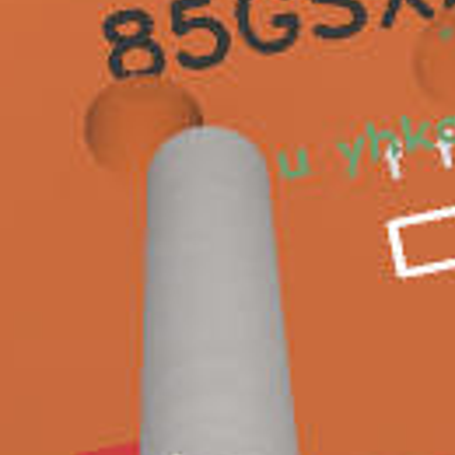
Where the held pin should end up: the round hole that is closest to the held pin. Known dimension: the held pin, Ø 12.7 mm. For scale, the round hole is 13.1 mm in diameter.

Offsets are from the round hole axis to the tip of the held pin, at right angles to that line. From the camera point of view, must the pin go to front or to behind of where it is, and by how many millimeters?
To front, 2.0 mm
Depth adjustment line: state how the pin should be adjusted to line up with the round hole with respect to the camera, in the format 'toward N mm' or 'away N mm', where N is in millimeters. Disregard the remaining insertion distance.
toward 2.0 mm
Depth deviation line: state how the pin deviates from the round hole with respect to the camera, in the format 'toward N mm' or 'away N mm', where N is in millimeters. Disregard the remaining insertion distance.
away 2.0 mm
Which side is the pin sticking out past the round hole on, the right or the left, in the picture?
right
